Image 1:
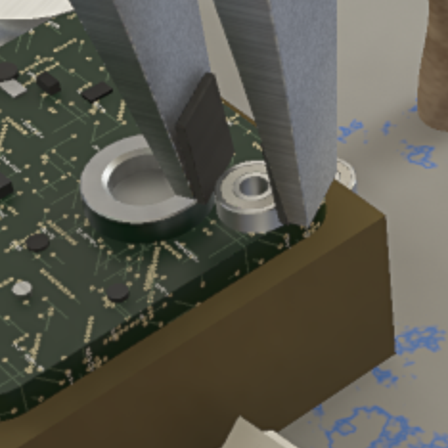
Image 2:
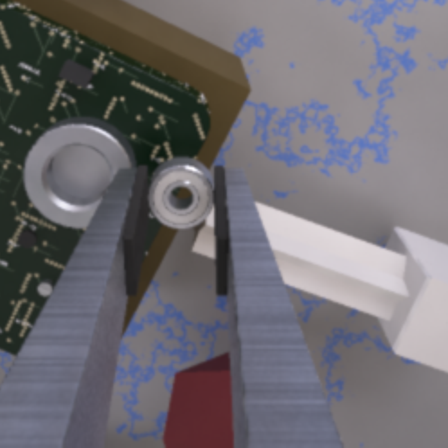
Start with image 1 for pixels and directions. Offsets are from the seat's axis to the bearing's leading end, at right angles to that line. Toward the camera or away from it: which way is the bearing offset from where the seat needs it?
Toward

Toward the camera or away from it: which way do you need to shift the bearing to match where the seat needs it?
Away

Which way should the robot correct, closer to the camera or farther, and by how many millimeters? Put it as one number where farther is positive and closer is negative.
+17.5 mm

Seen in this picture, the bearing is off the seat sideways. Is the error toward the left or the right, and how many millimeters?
Toward the right, 23.9 mm
